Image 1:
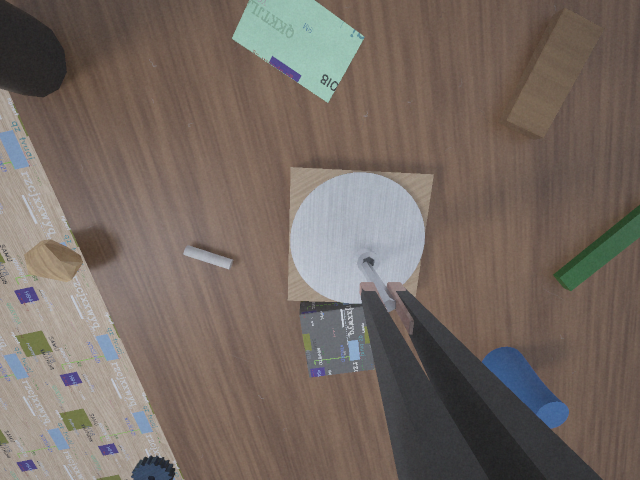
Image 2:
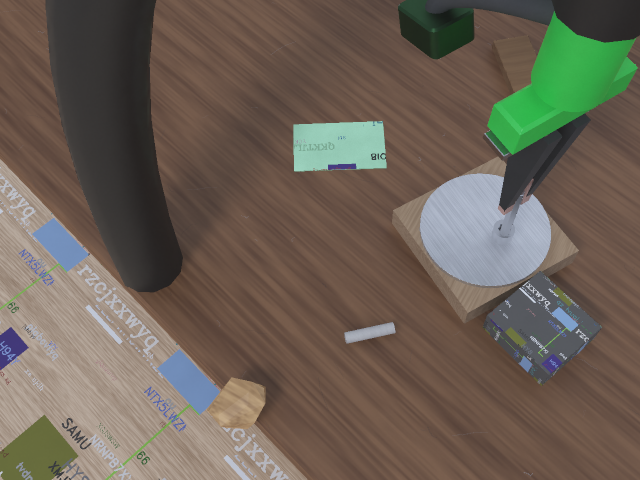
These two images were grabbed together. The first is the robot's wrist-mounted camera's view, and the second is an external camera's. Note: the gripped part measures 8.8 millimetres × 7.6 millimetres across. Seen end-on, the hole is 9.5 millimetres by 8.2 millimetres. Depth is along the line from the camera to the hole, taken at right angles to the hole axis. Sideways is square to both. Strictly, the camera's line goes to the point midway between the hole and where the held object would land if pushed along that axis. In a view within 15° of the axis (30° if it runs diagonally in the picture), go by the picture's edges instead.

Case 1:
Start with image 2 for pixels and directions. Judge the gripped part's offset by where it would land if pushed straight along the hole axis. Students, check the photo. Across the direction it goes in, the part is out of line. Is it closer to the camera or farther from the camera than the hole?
Closer

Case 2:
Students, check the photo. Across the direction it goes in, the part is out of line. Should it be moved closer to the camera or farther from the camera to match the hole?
Farther

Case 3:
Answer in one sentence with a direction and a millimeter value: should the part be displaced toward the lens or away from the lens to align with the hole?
It should be displaced 3.5 mm away from the lens.

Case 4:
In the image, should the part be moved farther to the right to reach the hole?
No
